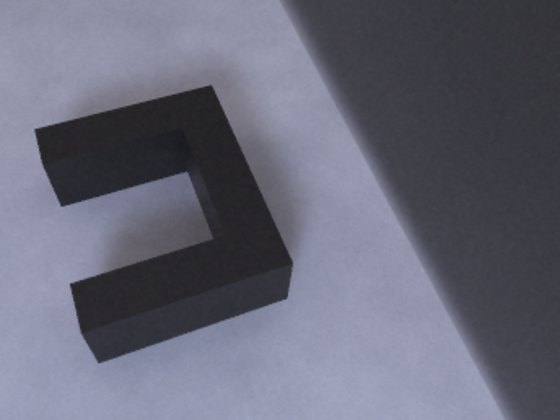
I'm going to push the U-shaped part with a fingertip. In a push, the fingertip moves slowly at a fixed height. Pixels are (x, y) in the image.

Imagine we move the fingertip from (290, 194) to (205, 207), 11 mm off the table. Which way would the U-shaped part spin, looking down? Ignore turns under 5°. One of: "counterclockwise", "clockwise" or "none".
none
